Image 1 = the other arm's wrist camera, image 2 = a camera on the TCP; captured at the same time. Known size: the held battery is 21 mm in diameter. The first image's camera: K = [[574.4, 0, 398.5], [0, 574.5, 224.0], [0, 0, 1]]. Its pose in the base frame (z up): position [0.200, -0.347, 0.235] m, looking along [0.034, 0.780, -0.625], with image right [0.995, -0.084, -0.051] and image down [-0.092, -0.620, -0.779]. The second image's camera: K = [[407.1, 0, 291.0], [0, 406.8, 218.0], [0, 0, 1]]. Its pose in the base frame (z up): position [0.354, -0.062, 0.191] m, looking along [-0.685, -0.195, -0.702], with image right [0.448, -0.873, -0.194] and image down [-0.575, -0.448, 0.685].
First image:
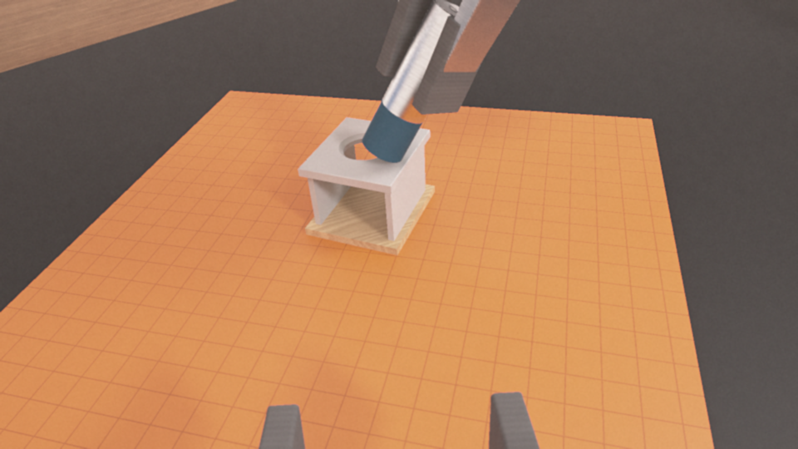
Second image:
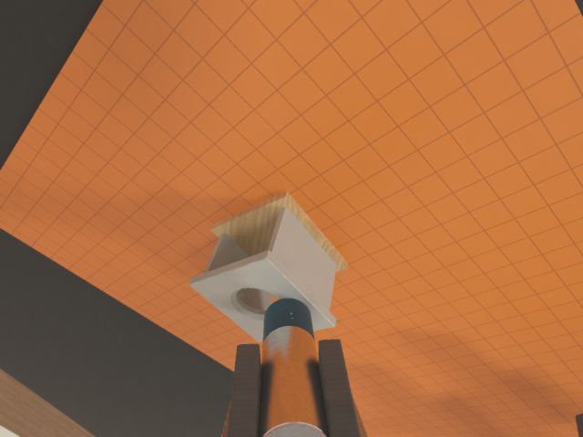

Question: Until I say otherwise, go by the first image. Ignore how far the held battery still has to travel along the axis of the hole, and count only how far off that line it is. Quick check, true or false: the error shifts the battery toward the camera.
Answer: True
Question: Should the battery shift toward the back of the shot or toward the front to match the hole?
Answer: Toward the back
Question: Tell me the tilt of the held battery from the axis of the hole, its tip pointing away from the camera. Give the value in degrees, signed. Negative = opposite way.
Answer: -1
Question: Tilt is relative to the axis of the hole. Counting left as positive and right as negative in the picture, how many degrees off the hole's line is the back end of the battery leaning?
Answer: -30°
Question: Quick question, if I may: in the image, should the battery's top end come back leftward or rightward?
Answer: It should come back 30° leftward.
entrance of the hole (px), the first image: [364, 146]
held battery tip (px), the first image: [382, 149]
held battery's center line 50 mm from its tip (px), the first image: [432, 54]
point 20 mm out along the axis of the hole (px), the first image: [360, 109]
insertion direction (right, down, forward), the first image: [0.05, 0.78, 0.62]
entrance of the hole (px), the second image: [257, 305]
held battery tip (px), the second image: [287, 318]
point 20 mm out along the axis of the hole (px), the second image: [245, 344]
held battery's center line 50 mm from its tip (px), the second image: [291, 400]
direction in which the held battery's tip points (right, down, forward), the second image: [-0.04, -0.30, 0.95]
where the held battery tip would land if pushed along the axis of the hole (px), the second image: [289, 309]
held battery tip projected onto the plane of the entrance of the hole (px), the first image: [382, 158]
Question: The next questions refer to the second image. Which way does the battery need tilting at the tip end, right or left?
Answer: Right
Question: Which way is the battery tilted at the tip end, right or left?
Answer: Left
